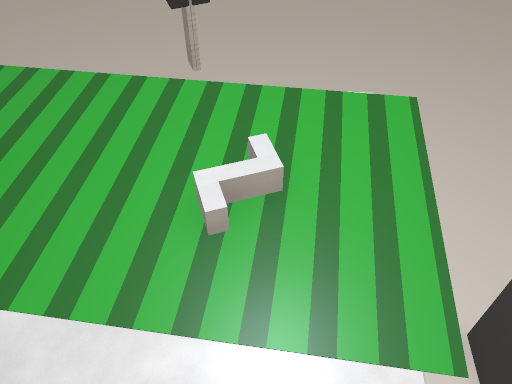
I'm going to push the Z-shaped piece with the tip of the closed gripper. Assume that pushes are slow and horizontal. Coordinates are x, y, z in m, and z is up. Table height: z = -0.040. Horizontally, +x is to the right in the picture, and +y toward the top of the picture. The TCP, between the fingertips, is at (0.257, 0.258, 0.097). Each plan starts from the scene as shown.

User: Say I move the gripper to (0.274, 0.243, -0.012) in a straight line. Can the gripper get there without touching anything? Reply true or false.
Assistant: false

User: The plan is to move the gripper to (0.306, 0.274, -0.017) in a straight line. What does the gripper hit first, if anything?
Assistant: The Z-shaped piece

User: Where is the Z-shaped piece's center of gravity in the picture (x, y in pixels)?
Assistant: (239, 181)

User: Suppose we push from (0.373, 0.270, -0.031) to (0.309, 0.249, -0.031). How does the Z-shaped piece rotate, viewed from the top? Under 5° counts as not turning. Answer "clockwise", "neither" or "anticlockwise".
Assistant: neither

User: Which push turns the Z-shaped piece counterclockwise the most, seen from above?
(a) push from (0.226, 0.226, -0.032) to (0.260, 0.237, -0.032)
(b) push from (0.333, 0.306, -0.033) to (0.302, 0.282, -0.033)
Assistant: (b)

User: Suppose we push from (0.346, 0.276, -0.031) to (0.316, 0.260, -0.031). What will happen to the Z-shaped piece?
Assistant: It slides along with almost no turn.

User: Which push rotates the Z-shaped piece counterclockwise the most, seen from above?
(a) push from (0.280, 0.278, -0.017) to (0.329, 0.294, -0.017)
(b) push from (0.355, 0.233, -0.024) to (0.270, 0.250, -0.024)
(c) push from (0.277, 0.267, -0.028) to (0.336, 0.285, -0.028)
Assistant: (b)
